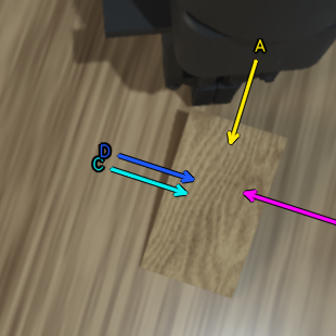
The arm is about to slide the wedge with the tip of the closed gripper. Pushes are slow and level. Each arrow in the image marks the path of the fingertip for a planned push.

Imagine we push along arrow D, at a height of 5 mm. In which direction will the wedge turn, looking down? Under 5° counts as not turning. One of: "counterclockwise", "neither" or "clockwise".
neither

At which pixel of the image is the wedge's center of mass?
(216, 185)

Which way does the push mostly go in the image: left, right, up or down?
right

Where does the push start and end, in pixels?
From (119, 155) to (192, 179)
